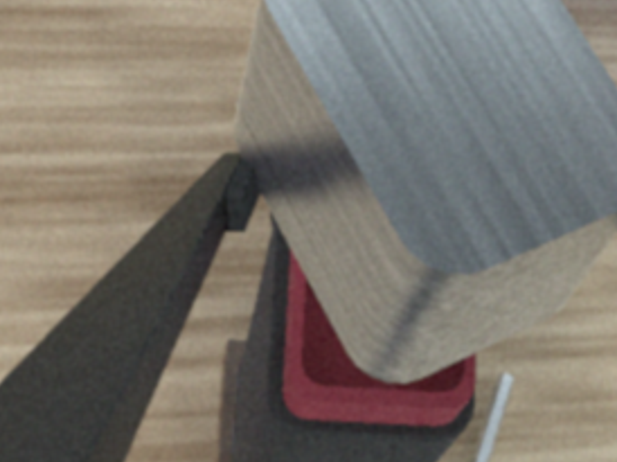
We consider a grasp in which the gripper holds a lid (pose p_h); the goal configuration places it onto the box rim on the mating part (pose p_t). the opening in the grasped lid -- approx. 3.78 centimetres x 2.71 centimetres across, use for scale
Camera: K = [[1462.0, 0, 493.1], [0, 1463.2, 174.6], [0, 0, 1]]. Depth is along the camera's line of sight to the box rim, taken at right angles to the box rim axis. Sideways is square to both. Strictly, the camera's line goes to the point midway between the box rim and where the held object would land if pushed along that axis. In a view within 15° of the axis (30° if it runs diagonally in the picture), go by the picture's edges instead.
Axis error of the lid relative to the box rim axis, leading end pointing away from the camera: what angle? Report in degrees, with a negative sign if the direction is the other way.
-5

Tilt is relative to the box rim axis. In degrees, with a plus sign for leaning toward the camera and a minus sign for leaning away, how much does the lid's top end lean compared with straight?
-5°

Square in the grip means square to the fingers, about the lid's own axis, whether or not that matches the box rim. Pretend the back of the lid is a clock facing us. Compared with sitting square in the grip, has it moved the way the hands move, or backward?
It has moved backward, 31°.

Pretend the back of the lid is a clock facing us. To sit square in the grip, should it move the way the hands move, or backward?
It should move the way the hands move, 31°.

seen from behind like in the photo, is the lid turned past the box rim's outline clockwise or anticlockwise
anticlockwise

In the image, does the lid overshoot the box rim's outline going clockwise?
No.

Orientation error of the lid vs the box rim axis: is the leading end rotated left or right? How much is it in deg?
0°

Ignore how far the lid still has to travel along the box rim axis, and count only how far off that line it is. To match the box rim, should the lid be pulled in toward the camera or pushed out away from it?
Pushed out
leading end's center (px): (403, 204)
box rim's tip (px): (386, 278)
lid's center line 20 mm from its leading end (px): (438, 124)
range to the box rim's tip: 20.8 cm
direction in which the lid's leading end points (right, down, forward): [-0.25, 0.47, 0.85]
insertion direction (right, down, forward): [-0.22, 0.39, 0.89]
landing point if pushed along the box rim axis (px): (370, 278)
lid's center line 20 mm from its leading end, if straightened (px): (432, 138)
